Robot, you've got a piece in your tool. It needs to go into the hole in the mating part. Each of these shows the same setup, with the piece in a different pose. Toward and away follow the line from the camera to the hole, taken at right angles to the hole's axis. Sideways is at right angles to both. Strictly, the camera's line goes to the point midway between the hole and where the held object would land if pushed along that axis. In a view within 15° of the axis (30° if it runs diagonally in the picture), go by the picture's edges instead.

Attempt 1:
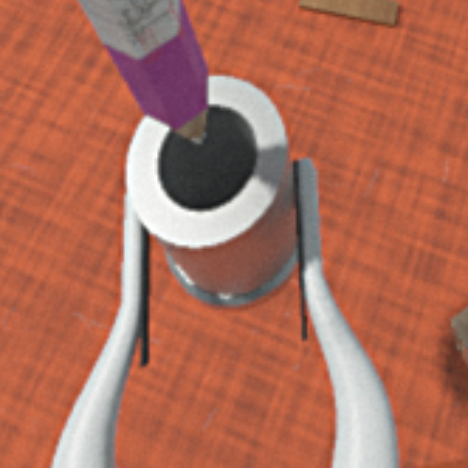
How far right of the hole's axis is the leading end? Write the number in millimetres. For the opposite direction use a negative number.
0.0
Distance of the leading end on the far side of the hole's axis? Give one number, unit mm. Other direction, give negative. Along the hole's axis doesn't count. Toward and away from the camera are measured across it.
0.0
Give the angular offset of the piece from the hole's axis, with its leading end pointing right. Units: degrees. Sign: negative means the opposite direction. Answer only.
0

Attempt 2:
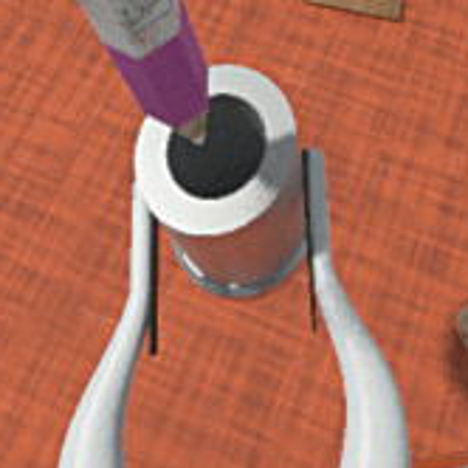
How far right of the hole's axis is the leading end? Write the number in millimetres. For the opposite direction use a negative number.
-1.9
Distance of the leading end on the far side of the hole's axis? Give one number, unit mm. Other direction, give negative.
-0.2
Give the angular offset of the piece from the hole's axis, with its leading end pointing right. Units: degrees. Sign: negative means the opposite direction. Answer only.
0

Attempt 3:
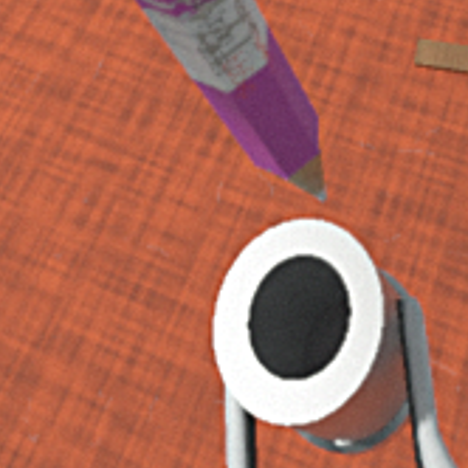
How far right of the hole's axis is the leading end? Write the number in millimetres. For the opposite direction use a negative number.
+5.7
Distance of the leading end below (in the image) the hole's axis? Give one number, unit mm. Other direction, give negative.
-12.7
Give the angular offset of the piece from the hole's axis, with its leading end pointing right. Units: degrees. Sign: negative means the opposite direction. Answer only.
+2

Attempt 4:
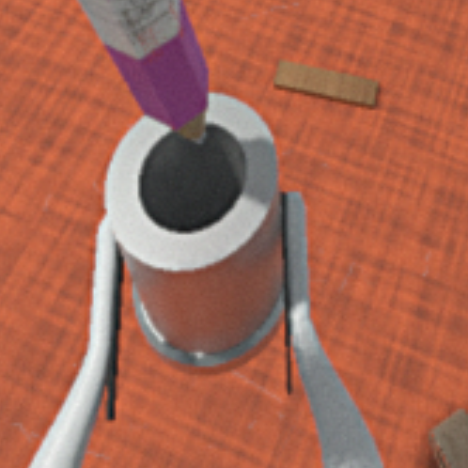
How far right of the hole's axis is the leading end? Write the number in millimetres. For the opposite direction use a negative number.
+2.1
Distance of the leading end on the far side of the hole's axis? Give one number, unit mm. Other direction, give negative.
+4.7
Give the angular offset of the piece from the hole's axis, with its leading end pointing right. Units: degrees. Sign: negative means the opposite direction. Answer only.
+5
